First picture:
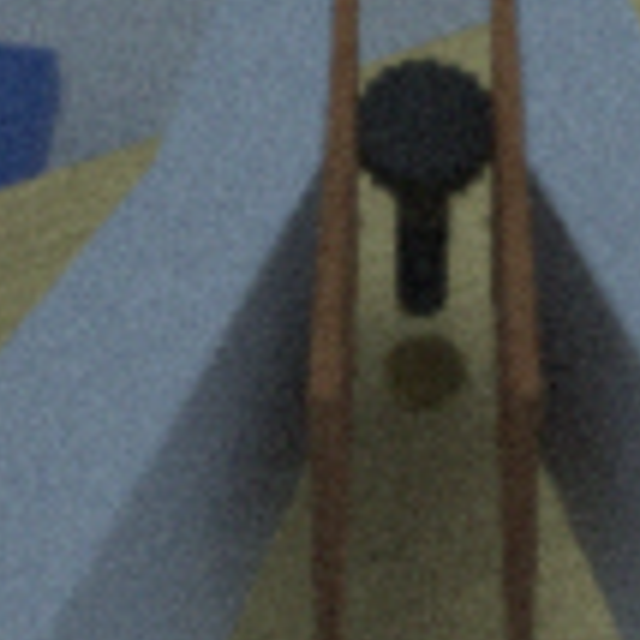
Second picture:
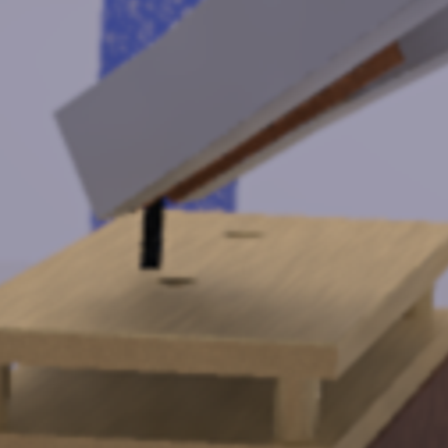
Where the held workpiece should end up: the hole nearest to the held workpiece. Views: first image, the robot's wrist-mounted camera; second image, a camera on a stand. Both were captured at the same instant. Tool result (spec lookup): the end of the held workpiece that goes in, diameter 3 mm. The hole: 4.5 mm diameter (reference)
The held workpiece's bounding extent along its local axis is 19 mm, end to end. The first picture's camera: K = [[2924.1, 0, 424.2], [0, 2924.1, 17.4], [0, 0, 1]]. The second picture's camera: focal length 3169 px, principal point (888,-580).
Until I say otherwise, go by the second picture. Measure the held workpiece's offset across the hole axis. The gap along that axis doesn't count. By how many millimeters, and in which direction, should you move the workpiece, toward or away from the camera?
2.1 mm toward the camera

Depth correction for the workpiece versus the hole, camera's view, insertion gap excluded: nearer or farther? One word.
nearer

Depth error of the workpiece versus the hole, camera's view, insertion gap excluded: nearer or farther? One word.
farther

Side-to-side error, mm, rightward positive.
-3.1 mm
